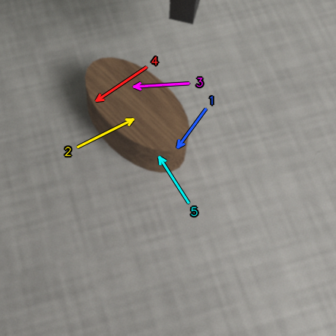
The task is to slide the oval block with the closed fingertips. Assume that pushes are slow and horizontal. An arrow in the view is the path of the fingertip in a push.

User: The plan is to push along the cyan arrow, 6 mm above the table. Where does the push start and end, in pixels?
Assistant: From (188, 202) to (159, 157)

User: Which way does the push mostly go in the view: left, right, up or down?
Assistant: up

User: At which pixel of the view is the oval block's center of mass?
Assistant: (135, 114)

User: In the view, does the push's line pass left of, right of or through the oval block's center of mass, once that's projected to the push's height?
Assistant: Through it

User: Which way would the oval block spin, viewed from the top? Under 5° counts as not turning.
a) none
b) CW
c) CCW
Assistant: a
